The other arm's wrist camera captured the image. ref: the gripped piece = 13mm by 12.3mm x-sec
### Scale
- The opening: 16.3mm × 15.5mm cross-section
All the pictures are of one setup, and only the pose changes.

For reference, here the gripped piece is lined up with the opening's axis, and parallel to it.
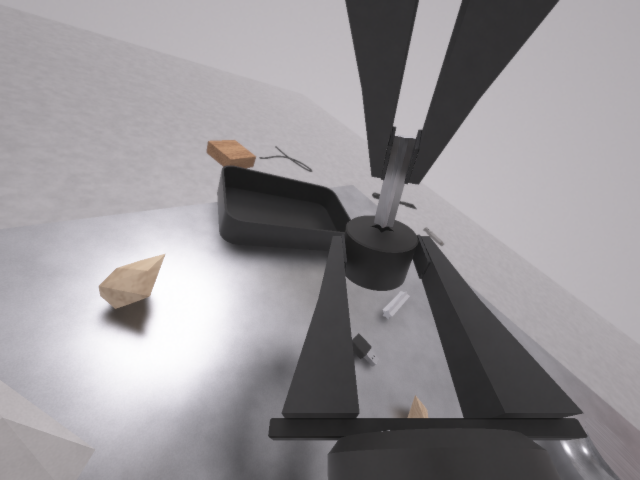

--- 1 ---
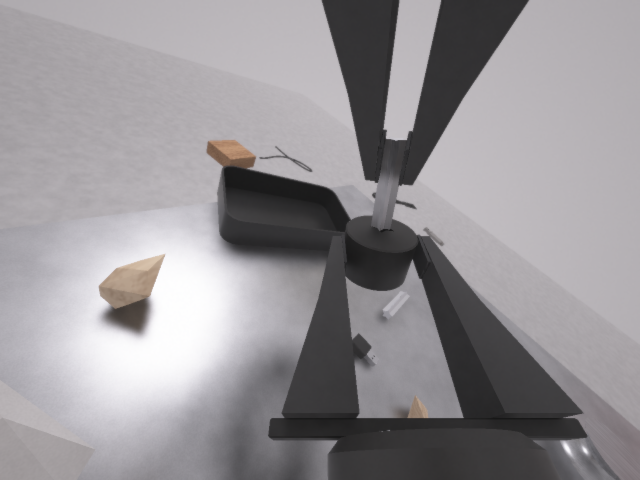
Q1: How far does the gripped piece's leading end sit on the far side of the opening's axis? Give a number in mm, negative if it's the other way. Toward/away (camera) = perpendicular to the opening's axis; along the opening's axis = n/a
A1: -2
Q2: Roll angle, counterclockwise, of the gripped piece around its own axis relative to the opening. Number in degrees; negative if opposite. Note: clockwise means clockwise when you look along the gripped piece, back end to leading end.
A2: 0.0
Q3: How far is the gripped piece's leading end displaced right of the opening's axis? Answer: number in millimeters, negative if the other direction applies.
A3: -1
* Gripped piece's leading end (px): x=380, y=226
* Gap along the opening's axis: 1 mm

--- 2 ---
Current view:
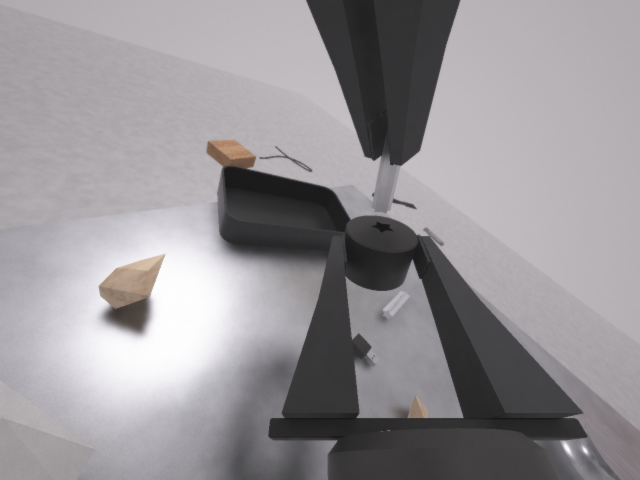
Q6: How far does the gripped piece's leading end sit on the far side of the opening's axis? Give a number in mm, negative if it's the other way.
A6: 4
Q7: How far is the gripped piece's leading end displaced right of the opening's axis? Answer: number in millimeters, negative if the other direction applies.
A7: -4
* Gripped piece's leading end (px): x=380, y=209
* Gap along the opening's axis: 11 mm

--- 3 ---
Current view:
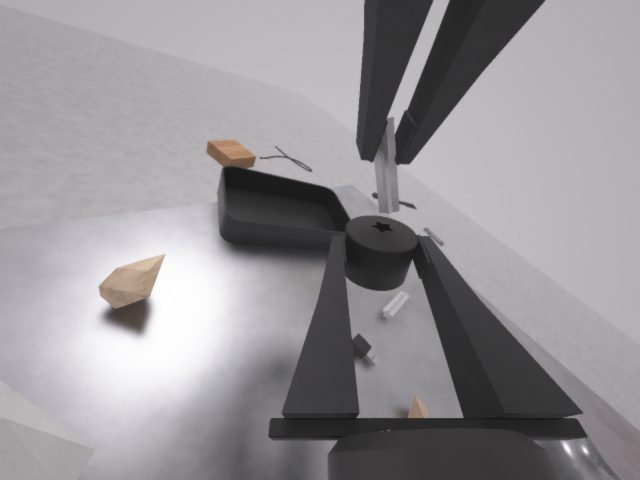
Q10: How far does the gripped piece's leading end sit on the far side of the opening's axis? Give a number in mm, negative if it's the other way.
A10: 1
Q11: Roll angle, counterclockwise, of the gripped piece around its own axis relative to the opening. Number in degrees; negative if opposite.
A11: -0.2
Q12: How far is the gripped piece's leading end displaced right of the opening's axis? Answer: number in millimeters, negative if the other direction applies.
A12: 2
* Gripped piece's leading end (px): x=389, y=211
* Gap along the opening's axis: 12 mm

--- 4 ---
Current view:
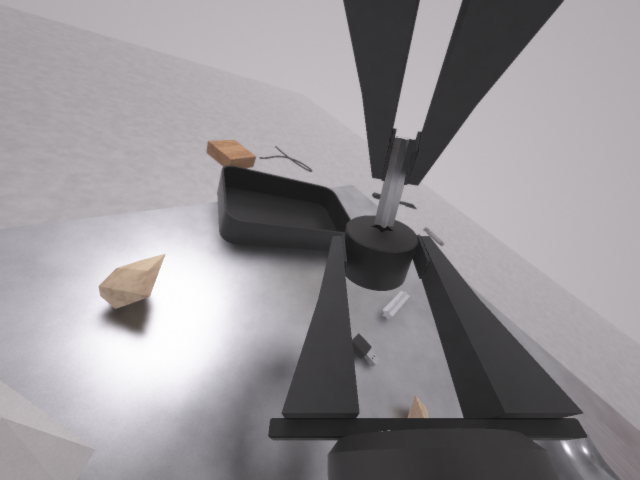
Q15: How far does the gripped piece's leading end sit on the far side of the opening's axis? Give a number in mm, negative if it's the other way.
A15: 2
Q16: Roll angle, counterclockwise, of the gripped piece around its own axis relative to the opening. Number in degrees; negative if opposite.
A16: 9.7
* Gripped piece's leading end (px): x=383, y=223
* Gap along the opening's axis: 2 mm
